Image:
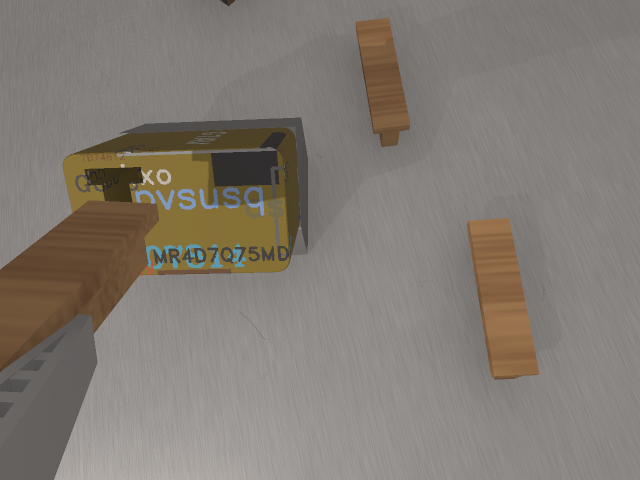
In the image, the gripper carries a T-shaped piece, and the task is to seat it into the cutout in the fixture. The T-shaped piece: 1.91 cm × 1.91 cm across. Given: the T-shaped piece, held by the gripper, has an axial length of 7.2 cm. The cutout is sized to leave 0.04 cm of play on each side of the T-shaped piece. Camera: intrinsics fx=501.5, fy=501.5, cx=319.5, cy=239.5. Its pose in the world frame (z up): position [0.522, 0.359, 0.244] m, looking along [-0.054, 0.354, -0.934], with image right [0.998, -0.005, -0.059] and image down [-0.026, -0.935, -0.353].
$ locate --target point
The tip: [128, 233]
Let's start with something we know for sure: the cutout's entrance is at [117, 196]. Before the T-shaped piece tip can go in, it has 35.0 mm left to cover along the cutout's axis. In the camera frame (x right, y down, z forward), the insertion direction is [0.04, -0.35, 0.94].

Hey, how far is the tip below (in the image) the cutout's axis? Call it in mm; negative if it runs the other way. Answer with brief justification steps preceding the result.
Tip at [128, 233], cutout at [117, 196]
Gap along the axis ≈ 35.0 mm
Pushed straight in, it lands at [168, 199]
Its miss has a component of 3.0 px down in the image
Scale that way ≈ 2.81 px/mm
Offset = 3.0 / 2.81 = 1.1 mm
Answer: +1.1
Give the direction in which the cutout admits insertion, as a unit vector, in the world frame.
[0.00, 0.65, -0.76]
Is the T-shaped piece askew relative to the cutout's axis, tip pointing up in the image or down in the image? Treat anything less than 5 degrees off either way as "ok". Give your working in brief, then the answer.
Tip at [128, 233]
50 mm back along its center line: [19, 347]
If it were straight, that would be at [21, 322]
The difference has a component of 27.7 px down in the image
At about 4.72 px/mm, that's 27.7 / 4.72 = 5.9 mm
Its rear end leans asin(5.9 / 50) = 7° that way, so its tip points up in the image
Answer: up
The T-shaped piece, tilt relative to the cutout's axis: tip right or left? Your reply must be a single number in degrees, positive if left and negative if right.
-2
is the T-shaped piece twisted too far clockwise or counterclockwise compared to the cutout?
clockwise
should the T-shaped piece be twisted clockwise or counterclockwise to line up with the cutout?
counterclockwise
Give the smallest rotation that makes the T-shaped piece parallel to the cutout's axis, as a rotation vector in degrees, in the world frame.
[-7, 2, 2]
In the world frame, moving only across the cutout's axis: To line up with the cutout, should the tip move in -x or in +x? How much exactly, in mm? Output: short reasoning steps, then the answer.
Move right ≈ -17.8 mm, along [1.00, -0.03, -0.03]
Move down in the image ≈ -1.1 mm, along [-0.04, -0.76, -0.65]
x: -17.8 × 1.0 + -1.1 × -0.04 = -17.8 mm
Answer: -x, 17.8 mm
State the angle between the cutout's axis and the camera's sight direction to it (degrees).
28 degrees
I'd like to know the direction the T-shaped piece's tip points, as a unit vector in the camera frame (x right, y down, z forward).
[0.08, -0.45, 0.89]
